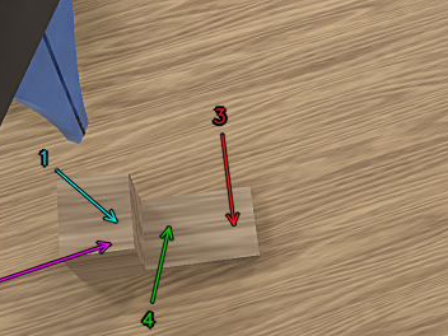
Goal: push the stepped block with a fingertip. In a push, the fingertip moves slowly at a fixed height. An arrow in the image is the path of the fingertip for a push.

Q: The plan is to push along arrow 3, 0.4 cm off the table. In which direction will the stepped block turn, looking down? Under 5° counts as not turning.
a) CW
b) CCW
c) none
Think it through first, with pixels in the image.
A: The push goes from [222, 134] to [233, 224].
In the image, it goes mostly down.
The center of mass is at [125, 229]. Projected to the push's height, it's at [130, 238].
The push's line passes right of the center of mass.
Pushing down, right of the center of mass, turns it clockwise.
Answer: a
